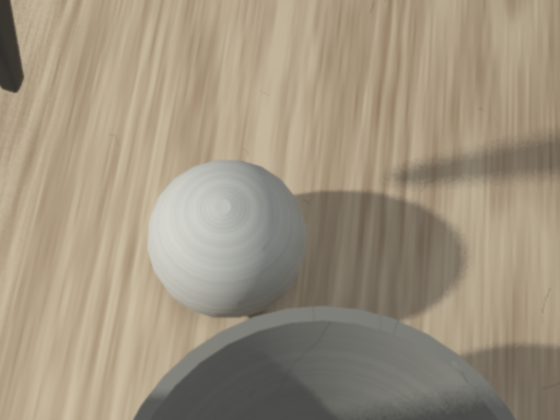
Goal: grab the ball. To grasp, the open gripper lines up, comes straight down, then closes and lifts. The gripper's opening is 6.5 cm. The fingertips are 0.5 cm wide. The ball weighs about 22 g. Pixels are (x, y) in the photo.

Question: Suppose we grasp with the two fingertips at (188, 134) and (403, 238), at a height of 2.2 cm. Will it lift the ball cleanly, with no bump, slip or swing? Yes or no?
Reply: No
